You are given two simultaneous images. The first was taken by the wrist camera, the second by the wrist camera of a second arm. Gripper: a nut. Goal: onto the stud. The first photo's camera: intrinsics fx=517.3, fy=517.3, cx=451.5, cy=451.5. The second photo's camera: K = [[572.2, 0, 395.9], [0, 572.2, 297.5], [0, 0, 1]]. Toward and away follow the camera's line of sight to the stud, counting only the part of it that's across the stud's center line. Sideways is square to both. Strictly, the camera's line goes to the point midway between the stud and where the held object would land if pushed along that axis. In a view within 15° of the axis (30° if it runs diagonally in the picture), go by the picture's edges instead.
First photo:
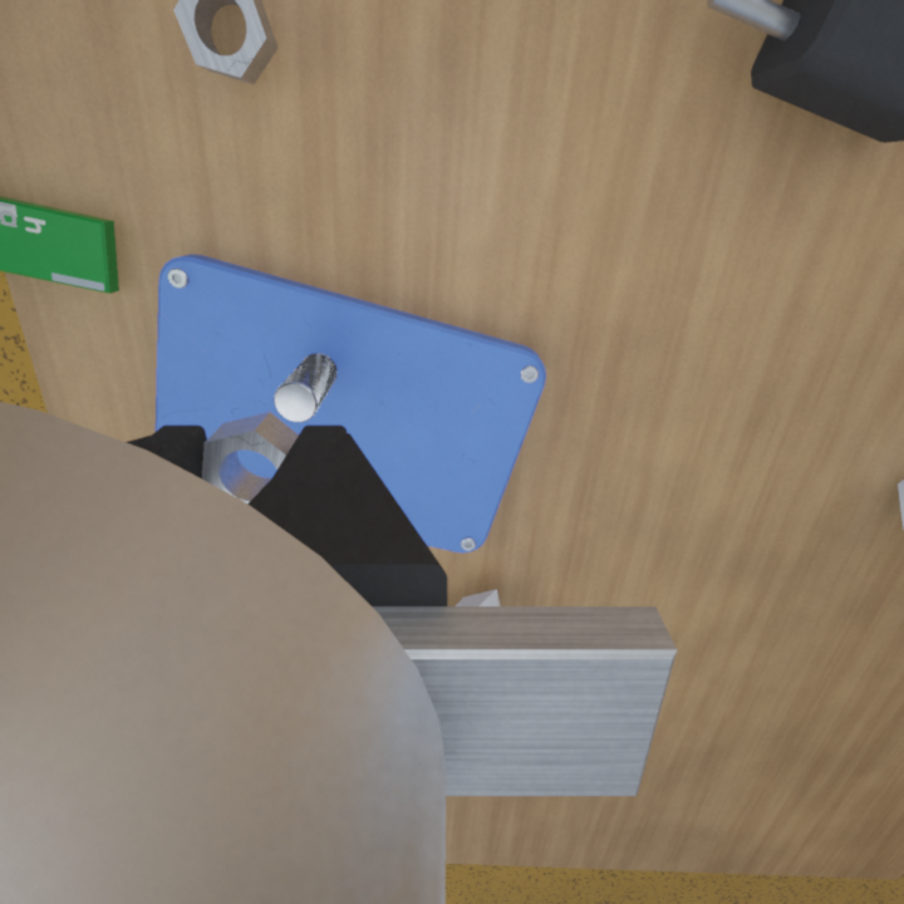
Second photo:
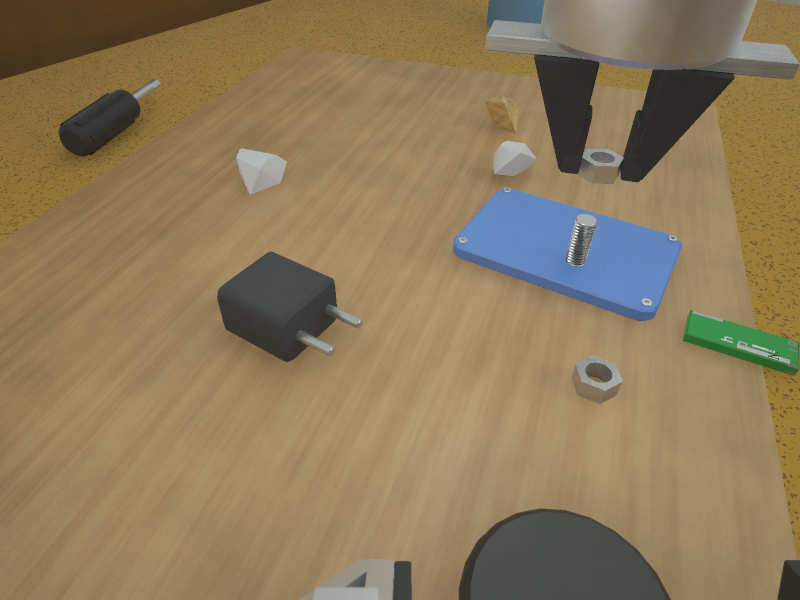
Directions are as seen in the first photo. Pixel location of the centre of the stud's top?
(295, 403)
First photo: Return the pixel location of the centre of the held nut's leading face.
(264, 454)
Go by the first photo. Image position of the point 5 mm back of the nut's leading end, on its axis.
(256, 466)
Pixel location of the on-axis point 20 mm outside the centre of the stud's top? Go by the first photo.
(267, 441)
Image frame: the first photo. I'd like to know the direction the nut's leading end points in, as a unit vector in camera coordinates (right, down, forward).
[0.00, -0.46, 0.89]
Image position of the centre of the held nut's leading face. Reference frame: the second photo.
(597, 175)
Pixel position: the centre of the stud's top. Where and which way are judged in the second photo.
(586, 219)
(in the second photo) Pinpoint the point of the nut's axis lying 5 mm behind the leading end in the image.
(600, 164)
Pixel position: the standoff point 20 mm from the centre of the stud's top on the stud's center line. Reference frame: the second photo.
(596, 181)
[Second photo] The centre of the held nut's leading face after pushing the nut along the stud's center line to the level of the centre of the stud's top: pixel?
(586, 217)
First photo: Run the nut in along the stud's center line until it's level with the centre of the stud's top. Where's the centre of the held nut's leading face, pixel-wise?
(296, 409)
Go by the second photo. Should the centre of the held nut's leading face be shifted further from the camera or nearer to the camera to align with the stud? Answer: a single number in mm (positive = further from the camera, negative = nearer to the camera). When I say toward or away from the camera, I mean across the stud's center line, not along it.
-1.6
